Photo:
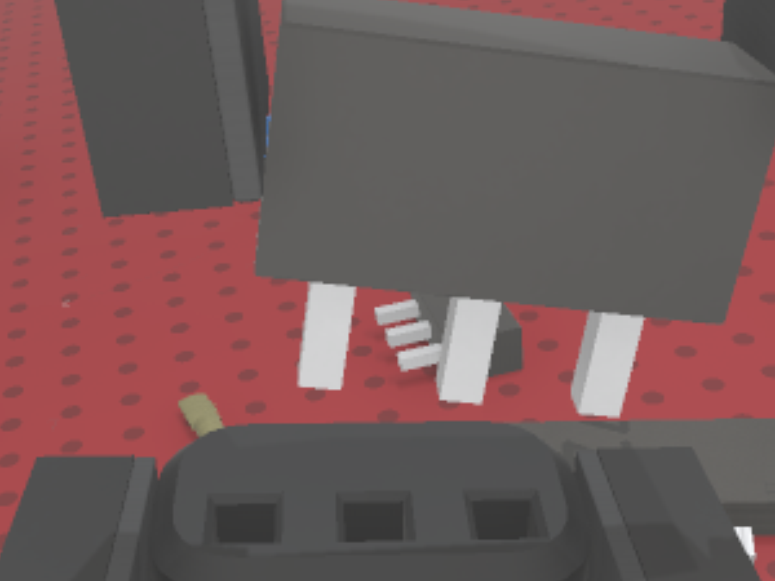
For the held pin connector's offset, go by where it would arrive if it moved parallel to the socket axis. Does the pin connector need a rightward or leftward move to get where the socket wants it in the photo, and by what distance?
Leftward, 7.0 mm
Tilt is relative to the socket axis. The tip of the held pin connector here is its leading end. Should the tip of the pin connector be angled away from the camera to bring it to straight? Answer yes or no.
yes
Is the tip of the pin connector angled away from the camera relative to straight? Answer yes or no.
no
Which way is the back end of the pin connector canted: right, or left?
It's canted right.
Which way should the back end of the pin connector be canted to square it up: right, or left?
It should be canted left.
